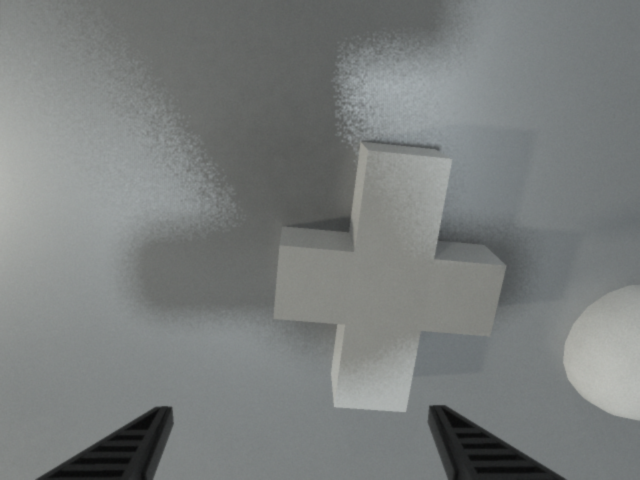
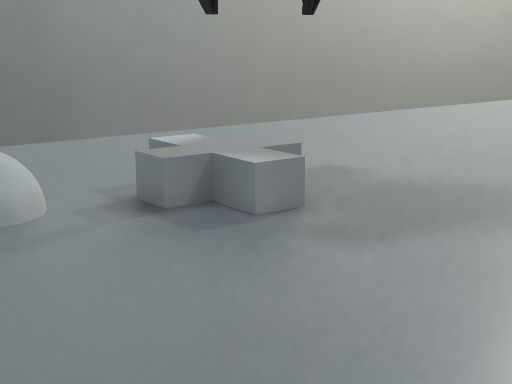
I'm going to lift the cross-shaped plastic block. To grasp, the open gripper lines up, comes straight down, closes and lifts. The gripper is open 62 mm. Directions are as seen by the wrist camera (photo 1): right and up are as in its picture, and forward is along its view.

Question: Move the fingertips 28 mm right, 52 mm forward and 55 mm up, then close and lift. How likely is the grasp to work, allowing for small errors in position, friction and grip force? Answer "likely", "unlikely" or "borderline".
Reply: borderline

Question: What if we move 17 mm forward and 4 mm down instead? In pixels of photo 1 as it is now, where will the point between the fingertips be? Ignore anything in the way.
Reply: (304, 407)
